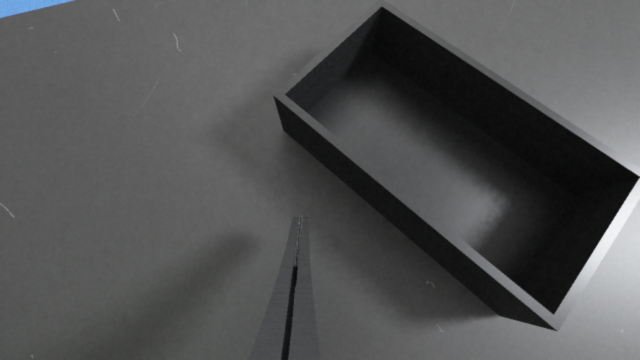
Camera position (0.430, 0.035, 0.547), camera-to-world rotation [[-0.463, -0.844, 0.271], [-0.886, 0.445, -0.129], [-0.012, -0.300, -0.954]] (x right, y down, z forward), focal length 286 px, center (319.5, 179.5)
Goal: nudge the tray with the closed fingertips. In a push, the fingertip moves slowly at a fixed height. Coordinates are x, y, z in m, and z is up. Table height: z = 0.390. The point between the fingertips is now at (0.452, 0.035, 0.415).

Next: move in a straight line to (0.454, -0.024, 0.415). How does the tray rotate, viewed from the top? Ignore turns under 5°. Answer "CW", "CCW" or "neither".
neither

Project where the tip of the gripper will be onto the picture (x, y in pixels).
(406, 165)

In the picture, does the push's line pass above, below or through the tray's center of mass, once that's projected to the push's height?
Through it

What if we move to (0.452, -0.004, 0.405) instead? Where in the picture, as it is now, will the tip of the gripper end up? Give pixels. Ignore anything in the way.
(370, 193)
